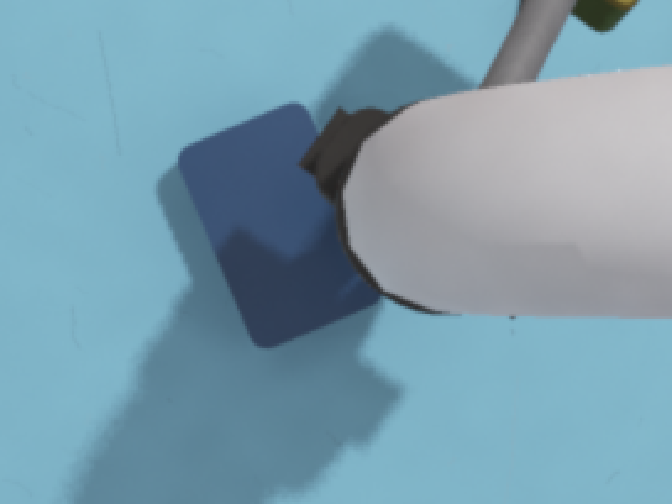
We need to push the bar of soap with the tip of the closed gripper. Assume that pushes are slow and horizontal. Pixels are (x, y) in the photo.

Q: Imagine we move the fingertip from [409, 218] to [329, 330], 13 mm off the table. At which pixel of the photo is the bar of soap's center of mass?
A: [280, 225]

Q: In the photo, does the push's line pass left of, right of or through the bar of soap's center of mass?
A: Right of it

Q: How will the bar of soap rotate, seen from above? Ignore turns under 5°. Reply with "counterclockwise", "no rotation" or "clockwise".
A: clockwise
